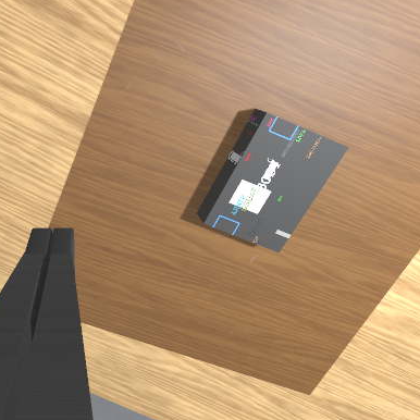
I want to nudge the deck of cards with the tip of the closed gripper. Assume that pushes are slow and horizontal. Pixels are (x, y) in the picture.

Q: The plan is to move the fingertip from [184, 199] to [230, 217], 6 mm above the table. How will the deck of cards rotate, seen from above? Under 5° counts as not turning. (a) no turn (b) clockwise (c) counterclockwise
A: c
